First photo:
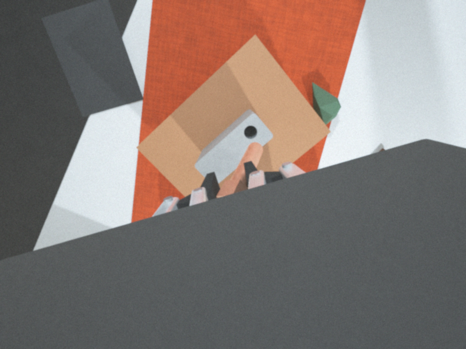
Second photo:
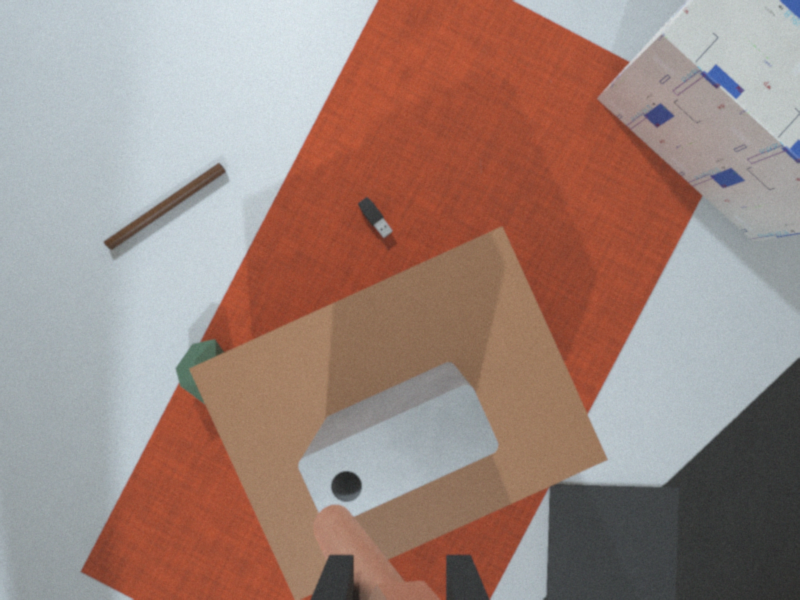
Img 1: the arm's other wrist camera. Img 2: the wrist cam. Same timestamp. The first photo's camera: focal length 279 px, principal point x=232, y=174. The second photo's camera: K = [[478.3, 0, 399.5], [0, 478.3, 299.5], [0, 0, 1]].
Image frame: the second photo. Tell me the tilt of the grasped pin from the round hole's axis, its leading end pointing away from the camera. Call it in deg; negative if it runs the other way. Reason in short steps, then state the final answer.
Leading end at x=333, y=525
30 mm back along its center line: x=358, y=565
If it were straight, that would be at x=315, y=588
The difference has a component of 29.2 px towards the camera
At about 4.36 px/mm, that's 29.2 / 4.36 = 6.7 mm
Its rear end leans asin(6.7 / 30) = 13° that way, so its leading end points away from the camera
Final answer: 13
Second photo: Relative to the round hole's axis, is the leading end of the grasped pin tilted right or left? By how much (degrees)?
Left, 16°
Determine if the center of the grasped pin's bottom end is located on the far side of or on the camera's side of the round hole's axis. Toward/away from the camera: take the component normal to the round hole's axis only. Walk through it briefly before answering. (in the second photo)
Leading end at x=333, y=525, round hole at x=346, y=486
Gap along the axis ≈ 44.8 mm
Pushed straight in, it lands at x=349, y=469
Its miss has a component of 17.2 px towards the camera
Scale that way ≈ 2.61 px/mm
Offset = 17.2 / 2.61 = 6.6 mm
Final answer: Camera's side
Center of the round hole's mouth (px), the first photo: x=250, y=132
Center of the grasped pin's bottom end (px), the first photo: x=255, y=149
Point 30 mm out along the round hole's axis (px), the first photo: x=253, y=137
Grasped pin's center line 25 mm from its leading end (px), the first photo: x=248, y=164
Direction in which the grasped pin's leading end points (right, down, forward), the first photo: [0.26, -0.48, 0.84]
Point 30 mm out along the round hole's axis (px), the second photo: x=336, y=523
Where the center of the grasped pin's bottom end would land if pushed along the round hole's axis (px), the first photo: x=251, y=139
